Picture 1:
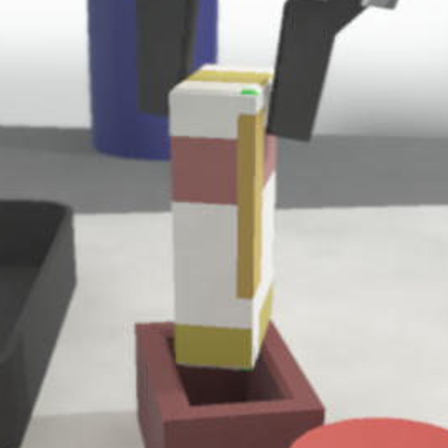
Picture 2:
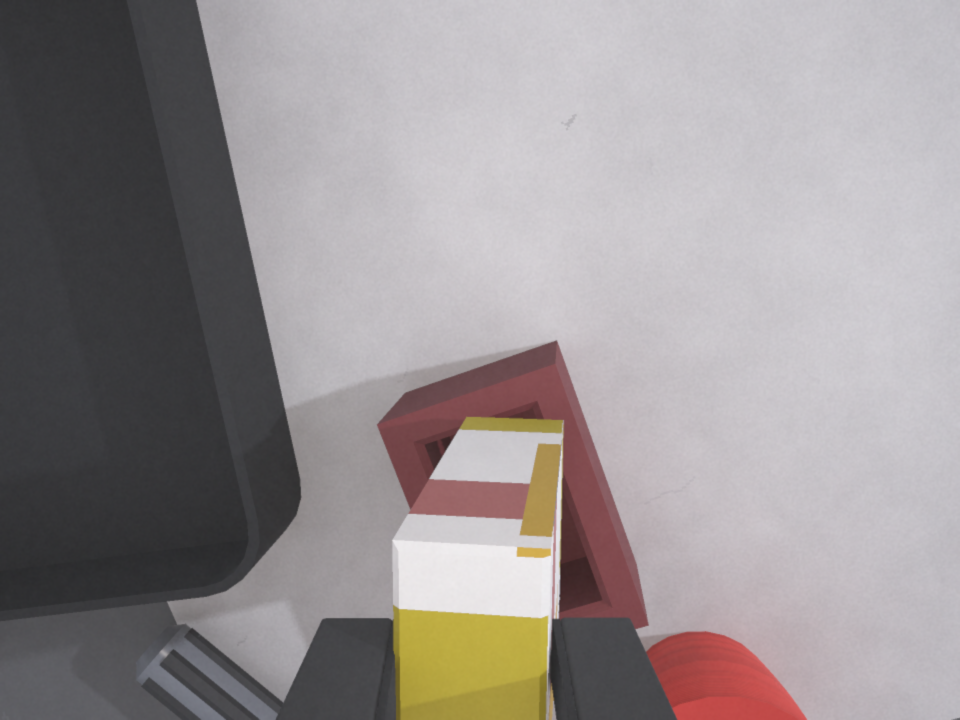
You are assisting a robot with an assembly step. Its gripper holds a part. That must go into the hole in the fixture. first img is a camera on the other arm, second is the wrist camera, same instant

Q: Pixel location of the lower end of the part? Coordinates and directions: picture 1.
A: [227, 339]
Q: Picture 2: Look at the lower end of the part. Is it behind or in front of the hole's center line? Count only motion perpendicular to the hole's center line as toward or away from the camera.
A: In front
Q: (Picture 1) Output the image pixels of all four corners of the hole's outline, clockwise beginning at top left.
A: [164, 332], [249, 327], [287, 396], [190, 403]
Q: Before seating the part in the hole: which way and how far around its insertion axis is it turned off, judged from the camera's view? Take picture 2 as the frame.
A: clockwise 21°
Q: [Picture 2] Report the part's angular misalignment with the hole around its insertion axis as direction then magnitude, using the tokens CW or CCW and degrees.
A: CW 21
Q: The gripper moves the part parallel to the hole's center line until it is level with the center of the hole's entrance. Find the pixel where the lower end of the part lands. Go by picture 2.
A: [515, 503]
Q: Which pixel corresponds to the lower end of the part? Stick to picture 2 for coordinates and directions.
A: [513, 511]
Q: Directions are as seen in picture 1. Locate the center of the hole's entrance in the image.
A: [222, 362]
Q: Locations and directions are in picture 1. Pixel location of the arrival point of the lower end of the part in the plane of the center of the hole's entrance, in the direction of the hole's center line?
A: [226, 355]
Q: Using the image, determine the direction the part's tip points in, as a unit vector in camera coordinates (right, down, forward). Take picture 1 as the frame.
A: [-0.03, 0.89, 0.45]
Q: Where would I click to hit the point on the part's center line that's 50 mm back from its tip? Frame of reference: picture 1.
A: [227, 151]
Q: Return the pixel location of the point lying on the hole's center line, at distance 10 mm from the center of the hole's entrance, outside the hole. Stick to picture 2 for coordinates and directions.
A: [510, 544]
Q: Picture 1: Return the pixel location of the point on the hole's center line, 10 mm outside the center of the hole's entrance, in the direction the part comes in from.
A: [223, 327]
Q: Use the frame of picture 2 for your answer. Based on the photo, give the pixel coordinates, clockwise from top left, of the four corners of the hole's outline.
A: [423, 446], [532, 410], [603, 603], [495, 634]
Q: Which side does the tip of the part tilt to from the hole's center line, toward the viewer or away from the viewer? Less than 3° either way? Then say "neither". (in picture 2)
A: neither
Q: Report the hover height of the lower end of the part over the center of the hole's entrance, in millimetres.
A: 4.7 mm
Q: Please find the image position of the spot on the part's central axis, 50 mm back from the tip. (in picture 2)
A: [485, 630]
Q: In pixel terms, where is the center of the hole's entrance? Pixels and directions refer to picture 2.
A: [513, 525]
